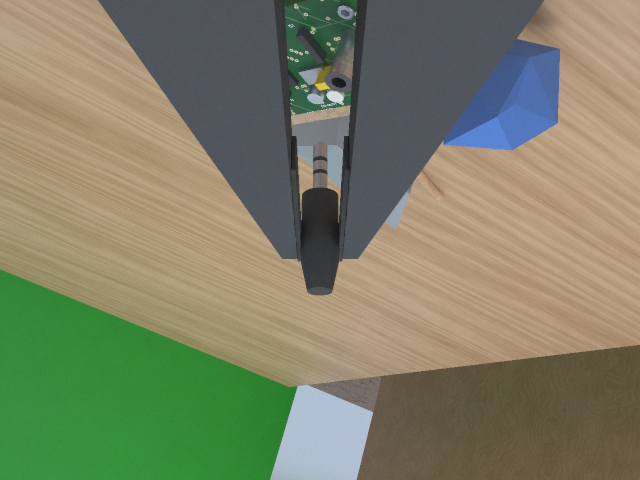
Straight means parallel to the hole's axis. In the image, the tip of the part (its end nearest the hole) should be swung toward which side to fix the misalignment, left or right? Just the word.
right
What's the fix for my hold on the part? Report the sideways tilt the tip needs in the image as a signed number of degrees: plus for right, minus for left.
15°
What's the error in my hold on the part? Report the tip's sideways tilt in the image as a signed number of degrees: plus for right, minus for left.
-15°
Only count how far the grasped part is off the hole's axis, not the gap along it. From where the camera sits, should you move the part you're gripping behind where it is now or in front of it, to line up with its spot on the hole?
In front
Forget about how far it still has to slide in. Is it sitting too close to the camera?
No
